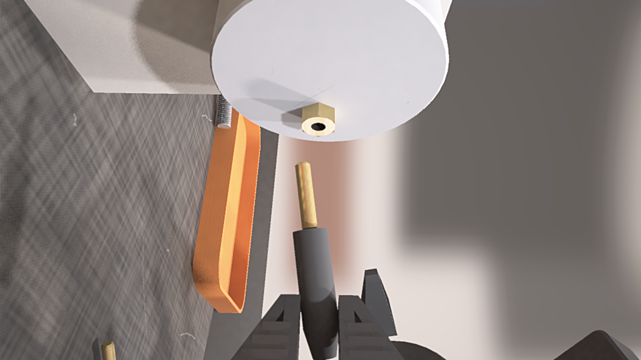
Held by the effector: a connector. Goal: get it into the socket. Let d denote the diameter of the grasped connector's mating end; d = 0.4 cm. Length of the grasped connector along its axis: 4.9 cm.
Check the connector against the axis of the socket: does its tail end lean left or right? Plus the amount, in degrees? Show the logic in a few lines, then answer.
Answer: Leading end at (302, 163)
30 mm back along its center line: (315, 278)
If it were straight, that would be at (297, 275)
The difference has a component of 17.8 px right
At about 4.14 px/mm, that's 17.8 / 4.14 = 4.3 mm
Its tail end leans asin(4.3 / 30) = 8° that way, so its leading end points left
Answer: Right, 8°
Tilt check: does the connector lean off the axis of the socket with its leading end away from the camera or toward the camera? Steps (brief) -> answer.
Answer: If it were straight, the connector would be seen about 61° from end-on
It's seen about 75° from end-on
Its tail end leans 75 - 61 = 14° away from the camera, so its leading end points toward the camera
Answer: Toward
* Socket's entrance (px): (318, 126)
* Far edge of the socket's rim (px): (318, 131)
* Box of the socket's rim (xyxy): [310, 122, 325, 131]
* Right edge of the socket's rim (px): (325, 127)
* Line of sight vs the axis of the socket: 56°
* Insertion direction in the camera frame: [0.01, -0.89, 0.45]
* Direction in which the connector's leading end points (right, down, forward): [-0.12, -0.97, 0.21]
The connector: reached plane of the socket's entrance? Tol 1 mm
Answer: No
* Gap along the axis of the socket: 11.8 mm
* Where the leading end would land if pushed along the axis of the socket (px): (303, 125)
